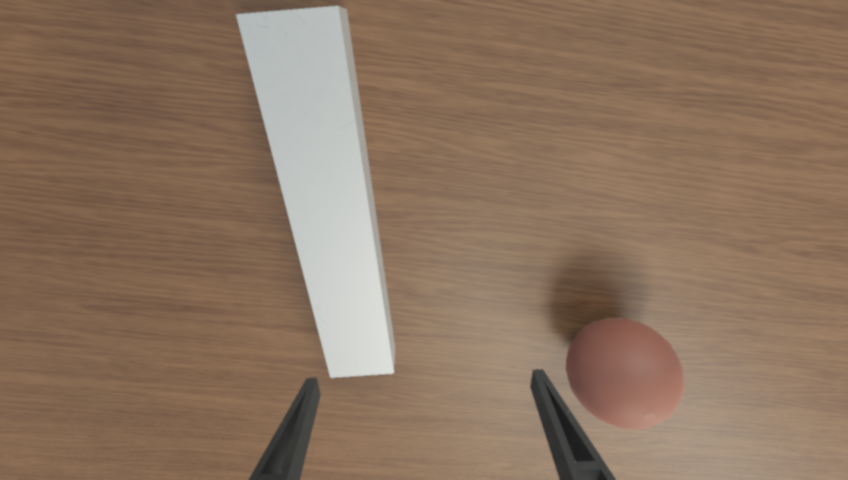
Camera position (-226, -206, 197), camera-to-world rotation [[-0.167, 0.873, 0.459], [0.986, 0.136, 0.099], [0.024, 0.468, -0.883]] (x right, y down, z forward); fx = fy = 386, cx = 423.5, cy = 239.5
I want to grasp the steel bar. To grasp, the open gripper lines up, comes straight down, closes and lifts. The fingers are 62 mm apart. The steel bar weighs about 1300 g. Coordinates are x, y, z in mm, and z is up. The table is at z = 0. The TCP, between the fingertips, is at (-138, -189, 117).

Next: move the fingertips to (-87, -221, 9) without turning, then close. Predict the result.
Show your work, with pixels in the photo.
Open fingertips: (299, 293) and (403, 289)
Their height above the table: 9 mm
Way in: clear.
The fingers overlap it by 13 mm from their tips.
Width at the pads: 40 mm
Once gripped, the pads press on it head-on.
Weight: about 1300 g
Center of mass: (337, 226), 43 mm horizontally from the middle of where it's gripped
That's more twist than the pads can resist.
Answer: It swings in the fingers, since they grip too far from its center of mass.
